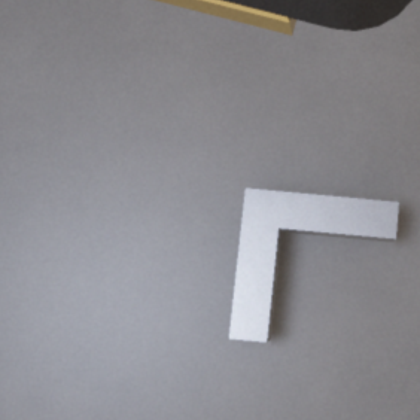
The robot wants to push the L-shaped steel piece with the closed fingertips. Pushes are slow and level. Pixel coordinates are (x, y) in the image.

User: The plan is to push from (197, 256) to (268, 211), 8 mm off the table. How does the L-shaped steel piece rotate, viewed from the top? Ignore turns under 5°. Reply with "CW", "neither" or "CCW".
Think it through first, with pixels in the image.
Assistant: In the image, it goes mostly right.
The center of mass is at (293, 244).
The push's line passes above the center of mass.
Pushing right, above the center of mass, turns it clockwise.
Answer: CW
